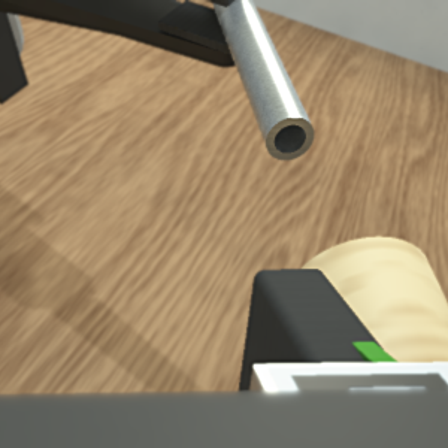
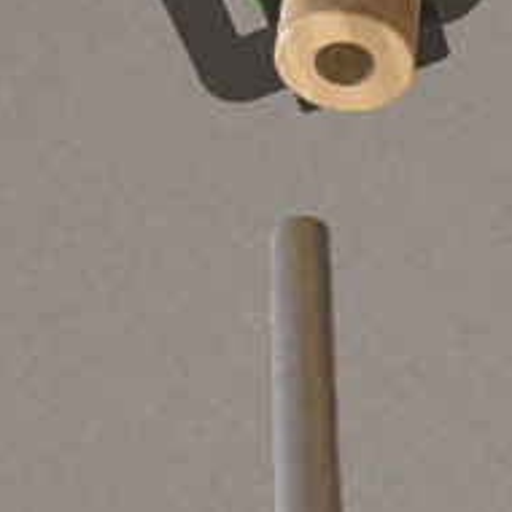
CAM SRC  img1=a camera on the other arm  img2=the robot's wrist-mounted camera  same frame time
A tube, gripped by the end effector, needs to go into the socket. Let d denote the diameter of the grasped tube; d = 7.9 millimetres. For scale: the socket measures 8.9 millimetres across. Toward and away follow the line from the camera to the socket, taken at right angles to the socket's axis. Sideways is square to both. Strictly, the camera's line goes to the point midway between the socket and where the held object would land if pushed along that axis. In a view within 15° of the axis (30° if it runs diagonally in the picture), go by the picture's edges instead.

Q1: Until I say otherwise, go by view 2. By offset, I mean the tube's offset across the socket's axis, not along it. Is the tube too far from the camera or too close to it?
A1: Too close to the camera, by 1.9 mm.

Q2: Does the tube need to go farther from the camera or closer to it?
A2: Farther from the camera, by 1.9 mm.

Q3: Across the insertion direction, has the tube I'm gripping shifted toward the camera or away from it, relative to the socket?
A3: It has shifted toward the camera.

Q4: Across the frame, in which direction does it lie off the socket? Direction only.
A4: left

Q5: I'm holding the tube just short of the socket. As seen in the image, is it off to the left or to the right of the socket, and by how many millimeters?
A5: To the left, 3.3 mm

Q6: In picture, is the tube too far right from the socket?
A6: No

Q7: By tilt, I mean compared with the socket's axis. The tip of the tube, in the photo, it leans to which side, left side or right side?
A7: left
